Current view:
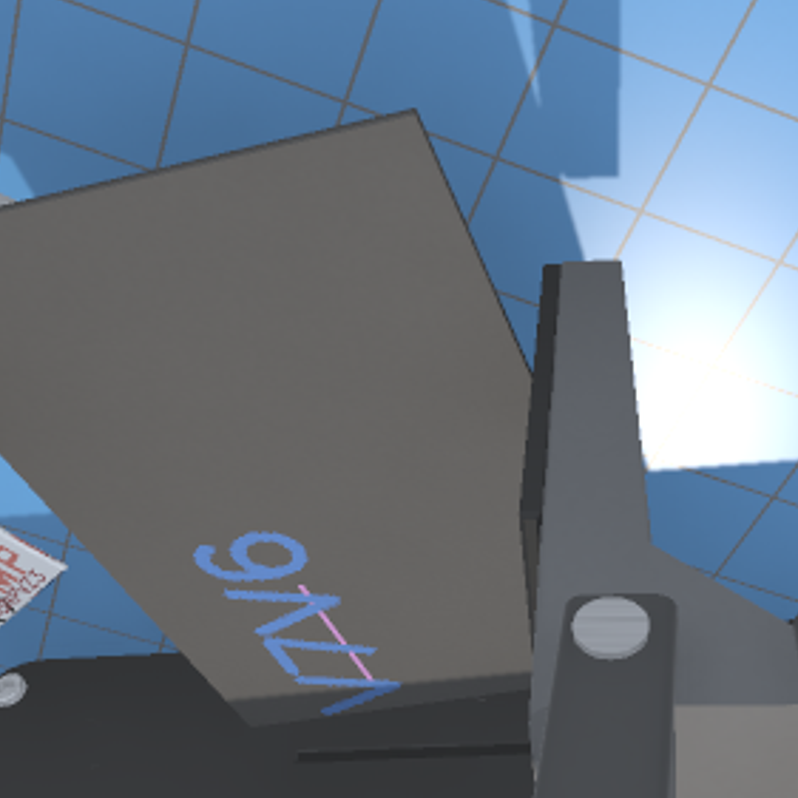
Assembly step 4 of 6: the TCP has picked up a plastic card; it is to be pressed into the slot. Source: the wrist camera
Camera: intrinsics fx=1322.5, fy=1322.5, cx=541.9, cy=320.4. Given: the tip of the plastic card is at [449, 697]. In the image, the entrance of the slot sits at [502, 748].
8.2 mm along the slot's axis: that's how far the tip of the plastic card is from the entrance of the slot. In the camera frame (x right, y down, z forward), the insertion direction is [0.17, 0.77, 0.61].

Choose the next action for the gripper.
Swing the plastic card's tail end 8° right and 4° away from the camera, pivoting on its tip. Shift the plastic card 4.2 mm right and 3.9 mm towards the camera. Then guide it straight in.
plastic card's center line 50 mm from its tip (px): [284, 454]
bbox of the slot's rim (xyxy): [302, 734, 711, 761]
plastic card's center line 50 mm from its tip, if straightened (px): [346, 403]
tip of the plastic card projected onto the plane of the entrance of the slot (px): [462, 735]
